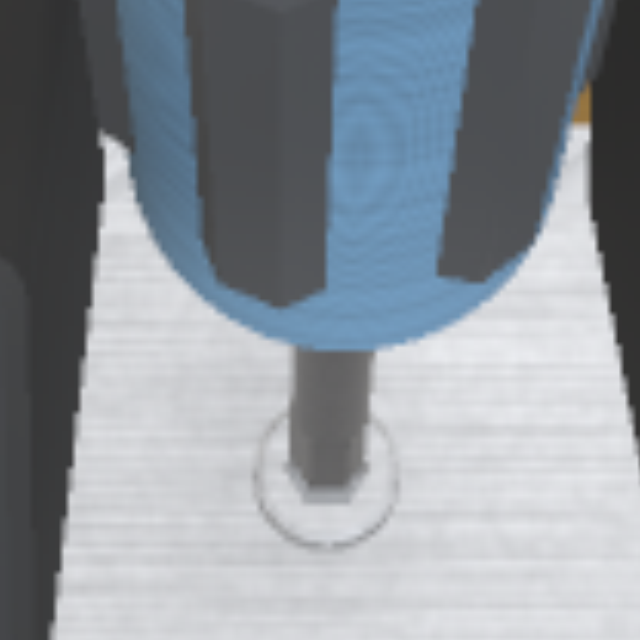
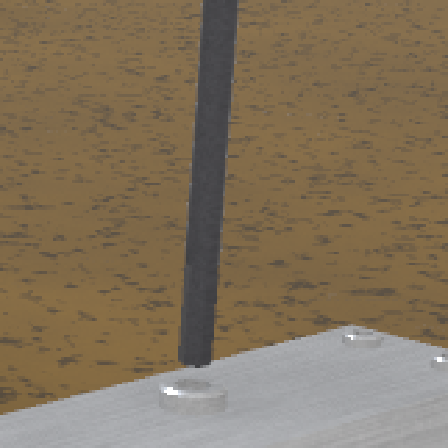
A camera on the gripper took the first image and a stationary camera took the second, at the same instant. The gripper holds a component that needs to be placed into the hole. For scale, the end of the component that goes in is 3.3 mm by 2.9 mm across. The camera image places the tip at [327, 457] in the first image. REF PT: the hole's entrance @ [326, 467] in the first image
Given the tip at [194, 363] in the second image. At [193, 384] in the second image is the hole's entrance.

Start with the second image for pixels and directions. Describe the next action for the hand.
It's lined up and straight, so push it straight in.
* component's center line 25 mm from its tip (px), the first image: [334, 312]
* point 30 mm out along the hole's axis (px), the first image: [337, 295]
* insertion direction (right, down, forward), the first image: [0.00, 0.44, 0.90]
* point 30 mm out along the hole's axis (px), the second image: [213, 76]
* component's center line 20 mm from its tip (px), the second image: [209, 159]
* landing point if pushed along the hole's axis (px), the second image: [193, 384]
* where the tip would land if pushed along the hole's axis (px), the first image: [326, 467]
